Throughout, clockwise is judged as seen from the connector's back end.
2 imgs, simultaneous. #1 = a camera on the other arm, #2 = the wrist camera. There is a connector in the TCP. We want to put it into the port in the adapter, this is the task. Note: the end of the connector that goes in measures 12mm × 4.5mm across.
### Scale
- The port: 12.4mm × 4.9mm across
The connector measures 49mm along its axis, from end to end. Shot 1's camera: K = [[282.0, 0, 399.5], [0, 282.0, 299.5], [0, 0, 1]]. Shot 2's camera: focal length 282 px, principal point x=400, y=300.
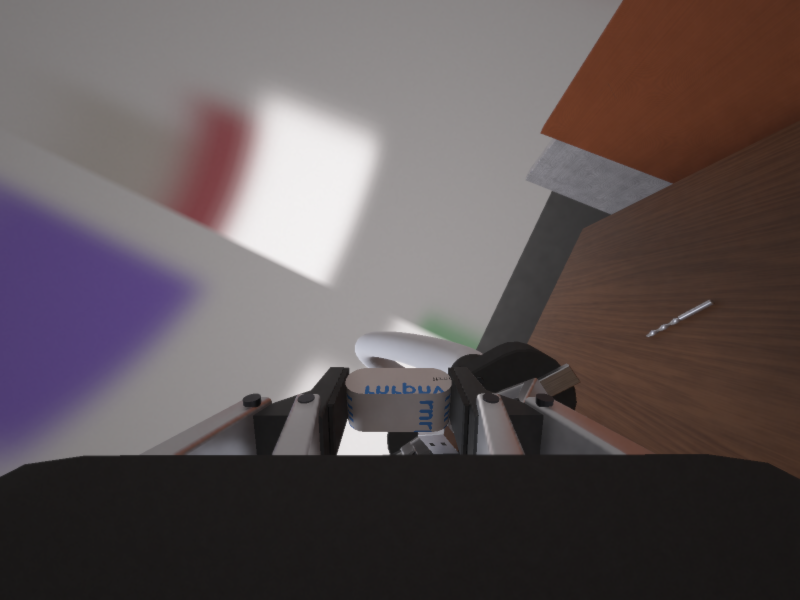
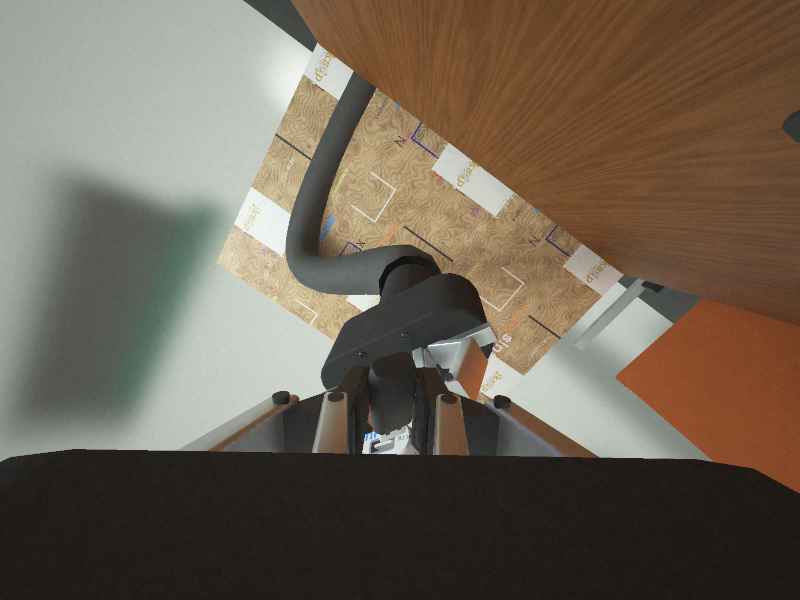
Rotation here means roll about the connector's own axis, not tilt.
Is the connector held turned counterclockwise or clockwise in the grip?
Counterclockwise
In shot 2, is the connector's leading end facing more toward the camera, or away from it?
Away
